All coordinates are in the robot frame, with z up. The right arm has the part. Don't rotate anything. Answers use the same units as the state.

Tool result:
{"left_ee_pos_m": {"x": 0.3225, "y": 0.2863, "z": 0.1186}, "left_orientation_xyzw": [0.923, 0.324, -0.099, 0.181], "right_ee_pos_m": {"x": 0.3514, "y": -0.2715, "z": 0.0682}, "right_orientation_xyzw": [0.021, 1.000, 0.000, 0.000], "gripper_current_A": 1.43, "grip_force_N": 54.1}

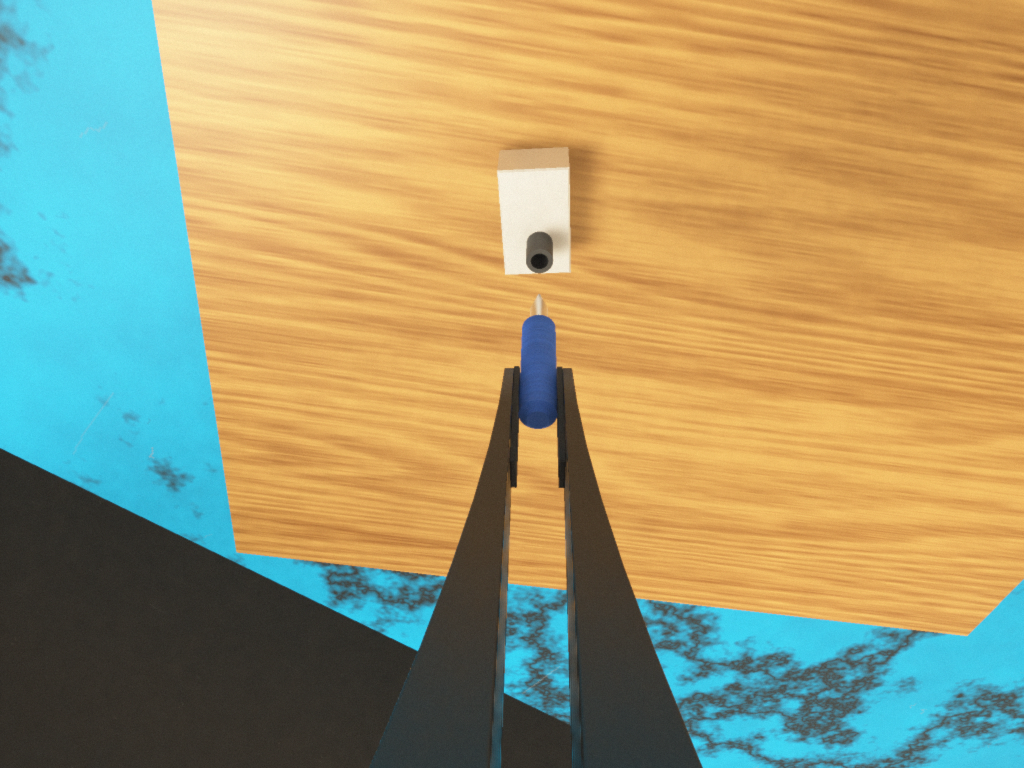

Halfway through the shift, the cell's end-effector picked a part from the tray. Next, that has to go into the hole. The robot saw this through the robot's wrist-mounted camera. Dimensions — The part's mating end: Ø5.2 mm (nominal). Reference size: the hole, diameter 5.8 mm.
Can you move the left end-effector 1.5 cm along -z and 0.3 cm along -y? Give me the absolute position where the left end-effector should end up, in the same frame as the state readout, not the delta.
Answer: {"x": 0.3225, "y": 0.2833, "z": 0.1036}
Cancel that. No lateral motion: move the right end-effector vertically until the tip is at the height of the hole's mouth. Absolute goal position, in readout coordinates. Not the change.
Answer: {"x": 0.3514, "y": -0.2715, "z": 0.0478}
